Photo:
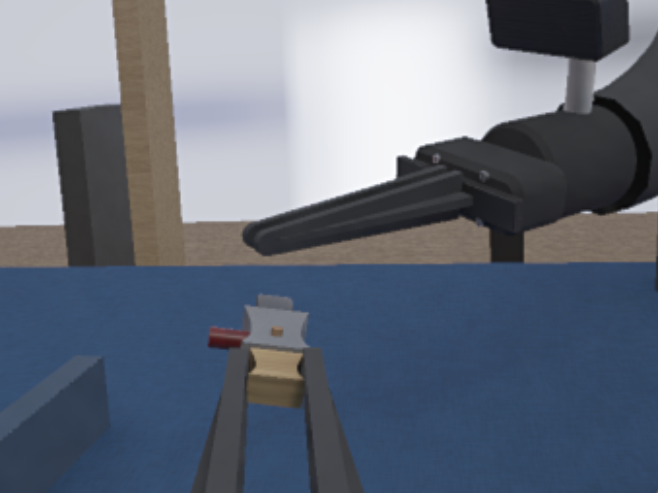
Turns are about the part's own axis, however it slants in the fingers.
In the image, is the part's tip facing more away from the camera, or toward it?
away
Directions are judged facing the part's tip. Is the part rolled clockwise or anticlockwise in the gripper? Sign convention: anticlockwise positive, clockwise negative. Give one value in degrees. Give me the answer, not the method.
+8
